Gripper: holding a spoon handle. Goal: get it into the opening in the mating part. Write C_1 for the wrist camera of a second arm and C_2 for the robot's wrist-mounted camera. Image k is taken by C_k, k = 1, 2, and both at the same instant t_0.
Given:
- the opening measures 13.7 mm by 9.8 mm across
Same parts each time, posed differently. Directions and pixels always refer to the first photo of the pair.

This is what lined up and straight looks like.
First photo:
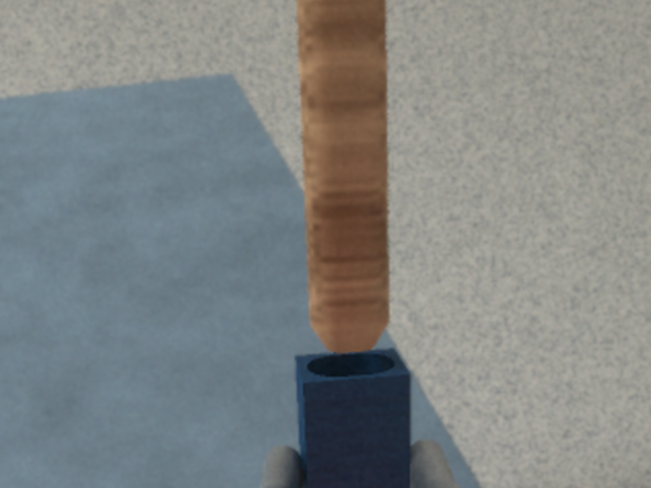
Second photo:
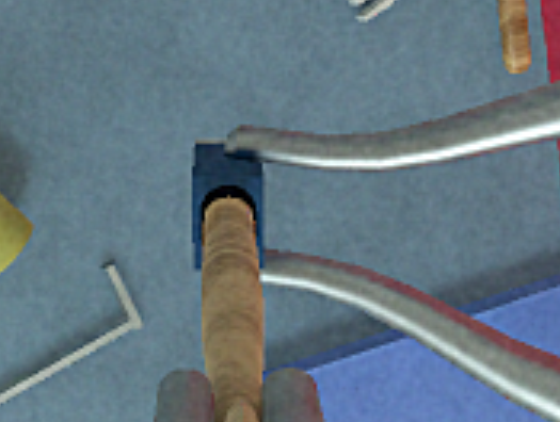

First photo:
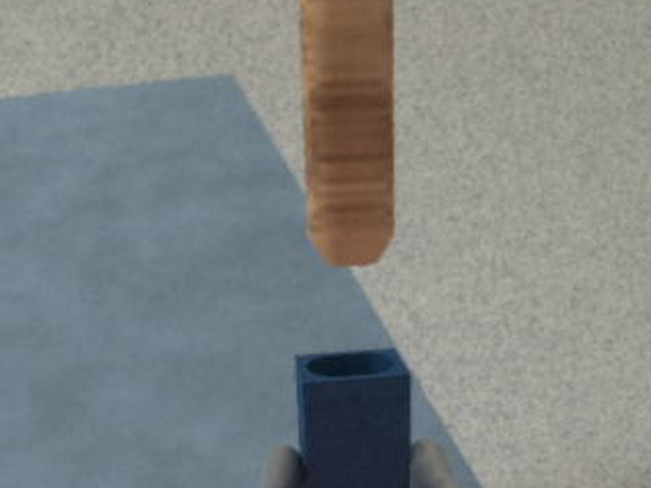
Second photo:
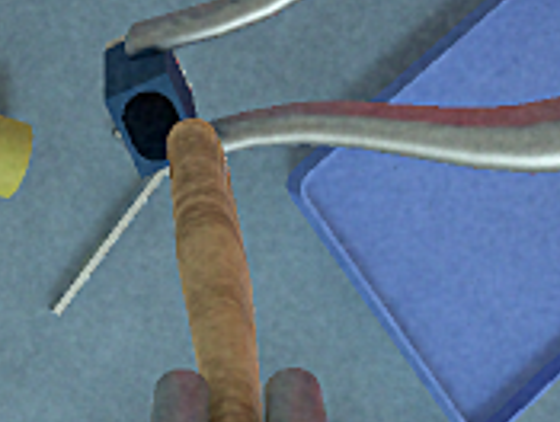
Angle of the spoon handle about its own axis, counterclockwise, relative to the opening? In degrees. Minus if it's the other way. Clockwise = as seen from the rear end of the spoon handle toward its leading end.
-2
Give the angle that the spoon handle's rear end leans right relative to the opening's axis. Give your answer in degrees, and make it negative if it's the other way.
0
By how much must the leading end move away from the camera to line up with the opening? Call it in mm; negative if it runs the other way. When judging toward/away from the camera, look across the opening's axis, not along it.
7

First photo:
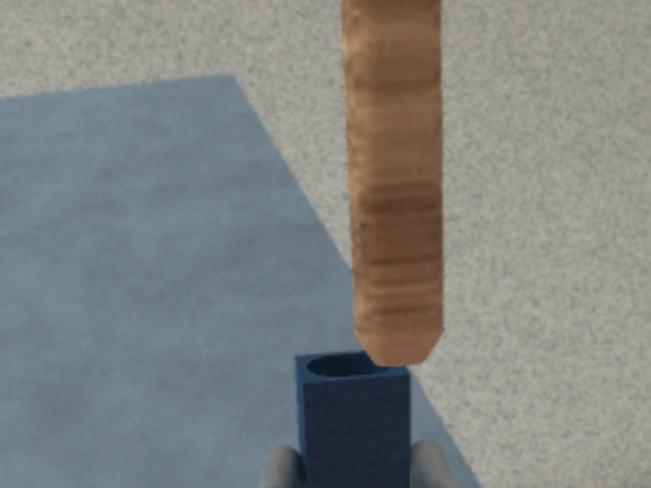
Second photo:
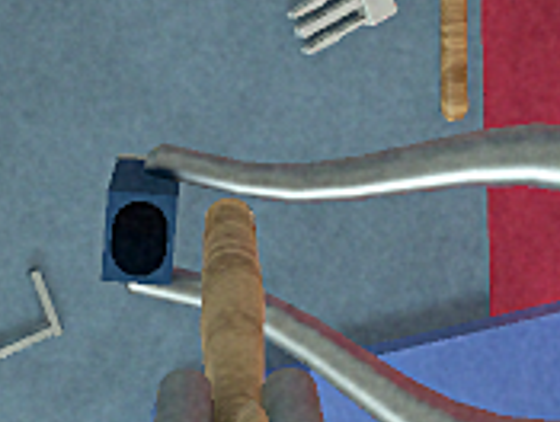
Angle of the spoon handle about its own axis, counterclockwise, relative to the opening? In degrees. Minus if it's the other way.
1
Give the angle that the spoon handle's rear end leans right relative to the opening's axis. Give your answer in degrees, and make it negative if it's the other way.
-1
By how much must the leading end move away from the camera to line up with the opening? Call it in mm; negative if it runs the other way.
14

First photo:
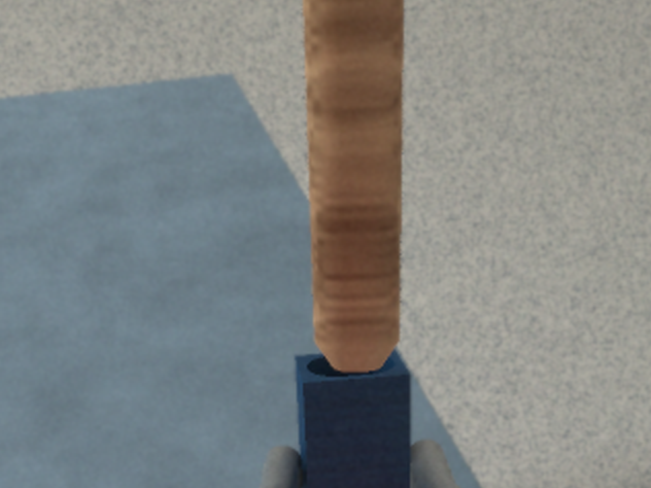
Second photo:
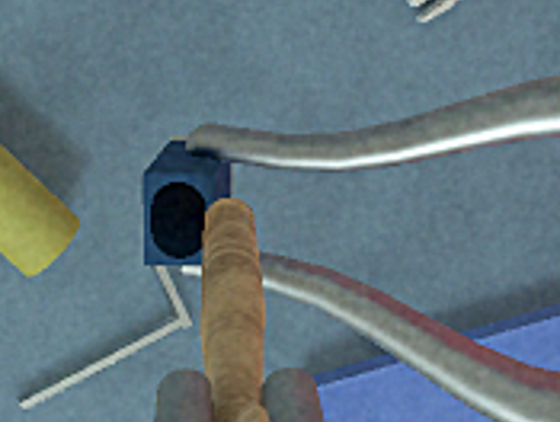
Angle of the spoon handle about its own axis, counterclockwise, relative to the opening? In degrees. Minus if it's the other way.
-5
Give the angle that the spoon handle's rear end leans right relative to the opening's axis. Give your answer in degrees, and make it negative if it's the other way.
1
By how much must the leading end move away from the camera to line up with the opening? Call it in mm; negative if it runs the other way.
9
